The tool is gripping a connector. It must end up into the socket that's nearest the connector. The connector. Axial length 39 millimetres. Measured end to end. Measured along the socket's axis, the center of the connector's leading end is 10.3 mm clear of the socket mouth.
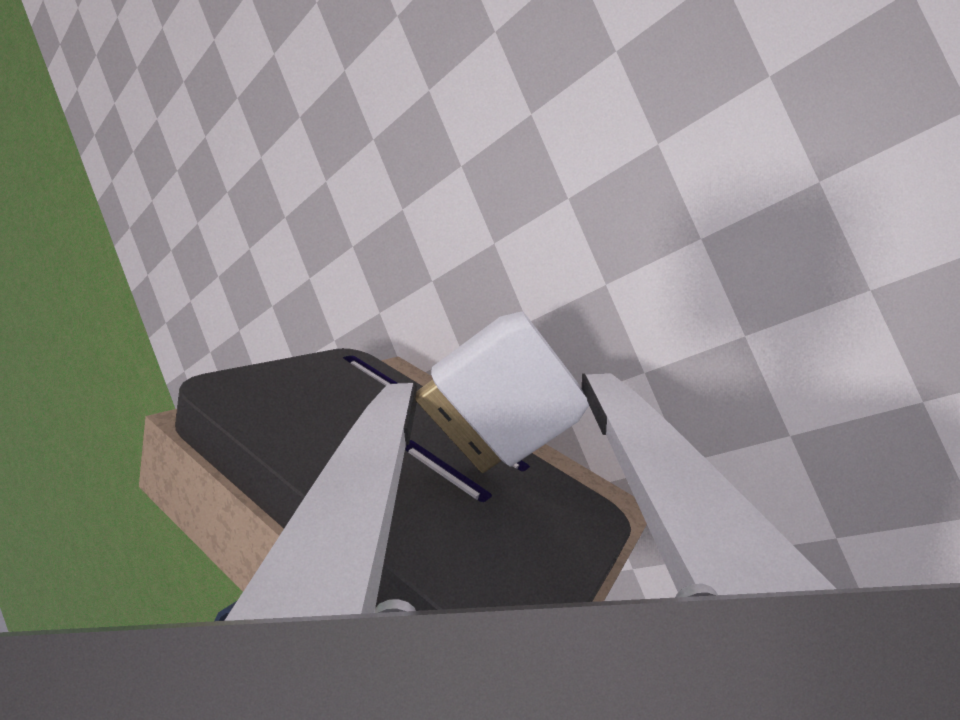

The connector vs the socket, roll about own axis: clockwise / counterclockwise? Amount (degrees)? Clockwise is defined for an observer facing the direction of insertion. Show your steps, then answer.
Across its leading end, its midline runs from (414, 394) to (482, 469)
Matched to the socket, that would run from (422, 388) to (478, 480)
So it's rolled about 34° counterclockwise
Answer: Counterclockwise, 34°
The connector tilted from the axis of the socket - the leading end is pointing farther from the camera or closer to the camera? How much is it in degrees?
Closer, 8°
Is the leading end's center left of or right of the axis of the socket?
Left
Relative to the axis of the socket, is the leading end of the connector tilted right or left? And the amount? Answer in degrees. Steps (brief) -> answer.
Leading end at (449, 433)
30 mm back along its center line: (531, 376)
If it were straight, that would be at (480, 344)
The difference has a component of 58.9 px right
At about 3.51 px/mm, that's 58.9 / 3.51 = 16.8 mm
Its back end leans asin(16.8 / 30) = 34° that way, so its leading end points left
Answer: Left, 34°
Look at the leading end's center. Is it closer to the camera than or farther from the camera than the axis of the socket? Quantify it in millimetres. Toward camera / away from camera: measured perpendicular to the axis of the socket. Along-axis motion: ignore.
Farther, 3.3 mm
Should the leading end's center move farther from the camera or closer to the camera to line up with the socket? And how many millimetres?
Closer, 3.3 mm
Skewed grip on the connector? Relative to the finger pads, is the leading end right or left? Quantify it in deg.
Left, 55°
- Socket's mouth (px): (444, 469)
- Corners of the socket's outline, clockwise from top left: (396, 444), (409, 438), (493, 495), (482, 503)
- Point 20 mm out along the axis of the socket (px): (464, 413)
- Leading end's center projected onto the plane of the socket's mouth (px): (440, 461)
